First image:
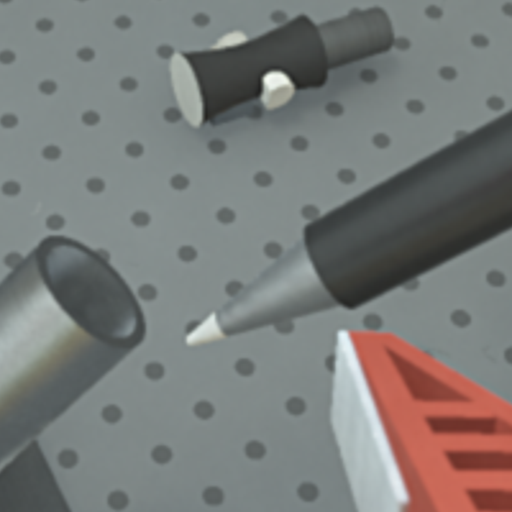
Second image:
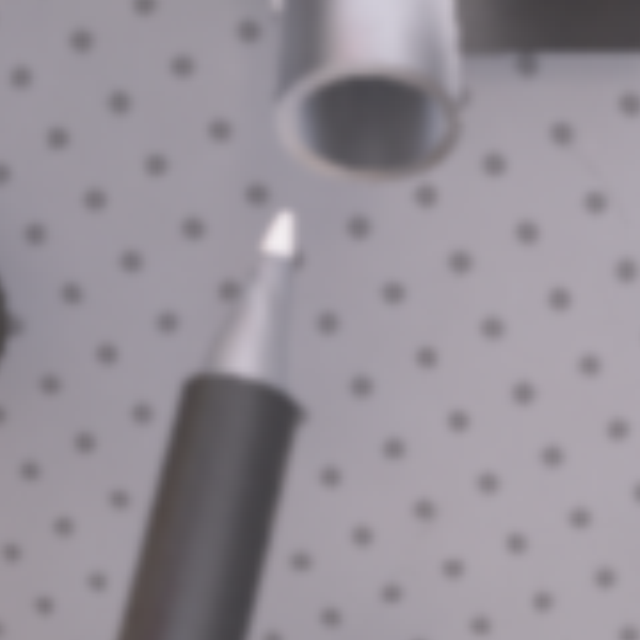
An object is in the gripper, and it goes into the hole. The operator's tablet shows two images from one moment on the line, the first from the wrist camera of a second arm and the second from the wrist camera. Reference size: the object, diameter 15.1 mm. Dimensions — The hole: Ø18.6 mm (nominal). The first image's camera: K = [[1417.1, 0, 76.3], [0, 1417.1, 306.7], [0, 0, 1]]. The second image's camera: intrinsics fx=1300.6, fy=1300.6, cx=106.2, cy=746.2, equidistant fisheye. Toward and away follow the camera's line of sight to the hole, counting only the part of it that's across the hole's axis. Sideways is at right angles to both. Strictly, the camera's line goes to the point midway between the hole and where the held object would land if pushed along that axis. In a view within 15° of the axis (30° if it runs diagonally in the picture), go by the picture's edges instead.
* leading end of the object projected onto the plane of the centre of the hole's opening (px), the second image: (286, 191)
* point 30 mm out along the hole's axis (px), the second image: (372, 322)
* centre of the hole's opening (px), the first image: (91, 290)
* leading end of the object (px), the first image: (189, 341)
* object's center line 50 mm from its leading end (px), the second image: (199, 569)
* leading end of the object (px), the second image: (286, 215)
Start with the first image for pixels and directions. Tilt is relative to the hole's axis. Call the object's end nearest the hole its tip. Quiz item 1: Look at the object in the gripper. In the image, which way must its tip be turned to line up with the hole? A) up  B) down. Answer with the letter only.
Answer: B
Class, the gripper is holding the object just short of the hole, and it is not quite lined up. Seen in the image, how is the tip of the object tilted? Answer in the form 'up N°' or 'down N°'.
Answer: up 12°
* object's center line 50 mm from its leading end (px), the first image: (462, 196)
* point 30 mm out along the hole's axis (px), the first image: (219, 169)
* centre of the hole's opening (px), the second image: (369, 125)
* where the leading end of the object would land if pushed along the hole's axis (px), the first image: (171, 357)
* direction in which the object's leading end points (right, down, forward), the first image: [-0.75, 0.44, 0.49]
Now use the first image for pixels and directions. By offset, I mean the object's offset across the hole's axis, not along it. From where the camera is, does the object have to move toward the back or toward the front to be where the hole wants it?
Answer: front
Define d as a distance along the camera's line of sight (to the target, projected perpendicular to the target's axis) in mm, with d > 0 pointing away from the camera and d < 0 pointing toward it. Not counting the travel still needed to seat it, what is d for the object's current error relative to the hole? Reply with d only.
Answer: 5.1
